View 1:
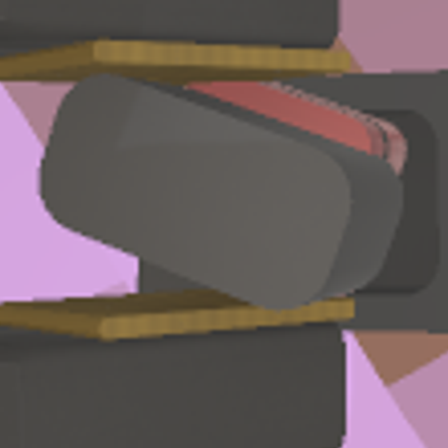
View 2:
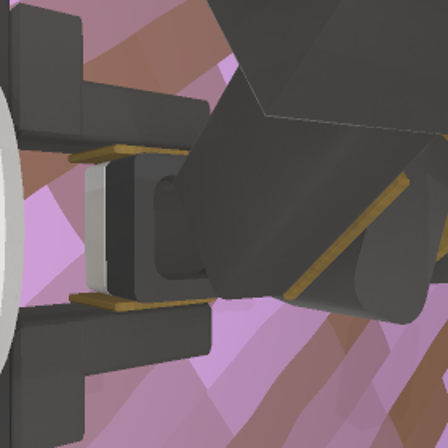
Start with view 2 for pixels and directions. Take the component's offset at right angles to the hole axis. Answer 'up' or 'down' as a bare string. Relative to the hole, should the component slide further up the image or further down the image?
down

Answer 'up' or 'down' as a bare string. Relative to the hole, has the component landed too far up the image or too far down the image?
up

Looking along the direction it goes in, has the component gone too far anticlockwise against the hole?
No

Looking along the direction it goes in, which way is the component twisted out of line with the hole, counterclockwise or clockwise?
It's twisted 21° clockwise out of line.

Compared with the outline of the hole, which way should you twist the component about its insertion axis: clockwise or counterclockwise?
Twist it counterclockwise.

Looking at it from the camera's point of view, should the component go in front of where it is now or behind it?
front

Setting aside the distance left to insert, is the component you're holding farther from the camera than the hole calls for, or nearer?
Farther

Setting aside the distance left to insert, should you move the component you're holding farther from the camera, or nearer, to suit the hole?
Nearer

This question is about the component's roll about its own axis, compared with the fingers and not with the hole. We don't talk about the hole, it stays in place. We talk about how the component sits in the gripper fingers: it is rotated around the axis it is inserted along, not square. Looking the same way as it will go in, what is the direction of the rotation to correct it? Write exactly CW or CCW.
CCW
